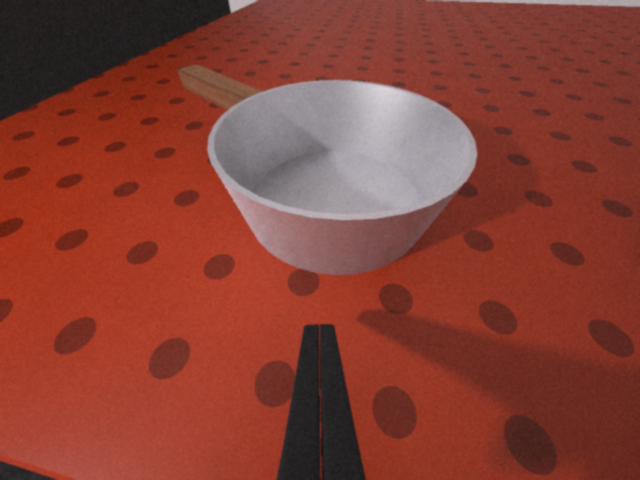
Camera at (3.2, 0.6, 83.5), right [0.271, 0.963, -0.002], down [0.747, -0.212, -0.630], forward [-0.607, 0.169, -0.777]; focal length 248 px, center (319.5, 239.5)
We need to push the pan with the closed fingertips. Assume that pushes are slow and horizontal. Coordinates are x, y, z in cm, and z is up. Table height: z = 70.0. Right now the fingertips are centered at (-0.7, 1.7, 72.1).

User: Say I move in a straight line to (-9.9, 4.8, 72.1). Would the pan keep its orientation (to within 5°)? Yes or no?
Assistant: Yes

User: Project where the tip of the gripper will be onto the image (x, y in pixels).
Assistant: (327, 190)

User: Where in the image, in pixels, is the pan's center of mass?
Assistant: (330, 174)

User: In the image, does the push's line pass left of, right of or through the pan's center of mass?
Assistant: Through it
